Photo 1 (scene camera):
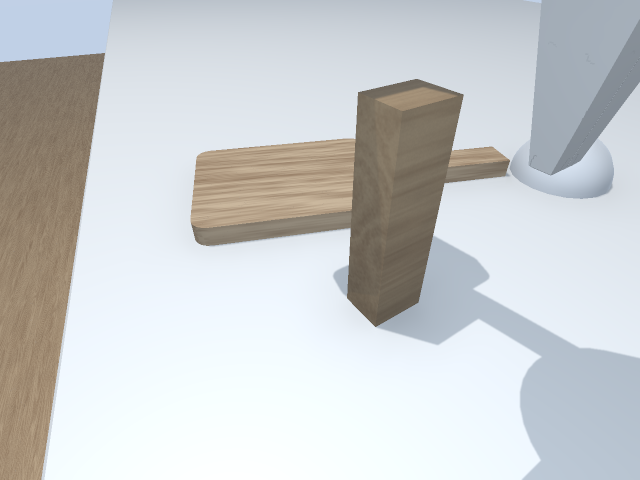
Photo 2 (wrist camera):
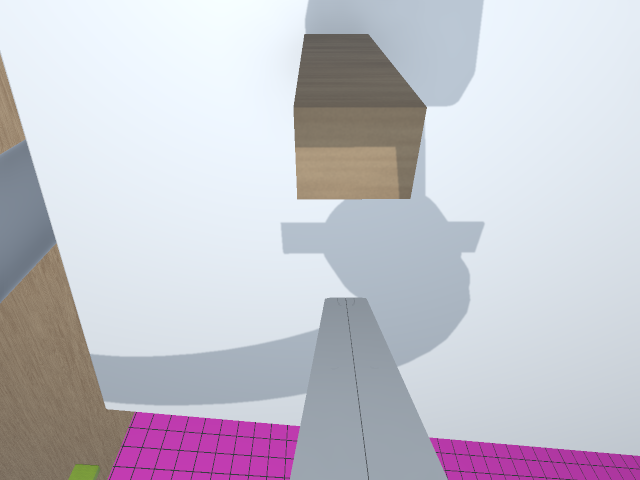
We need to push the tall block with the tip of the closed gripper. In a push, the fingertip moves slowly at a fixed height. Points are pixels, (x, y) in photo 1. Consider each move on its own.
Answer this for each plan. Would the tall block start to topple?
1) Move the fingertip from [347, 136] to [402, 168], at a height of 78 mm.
Yes
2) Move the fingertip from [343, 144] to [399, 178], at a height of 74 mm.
Yes
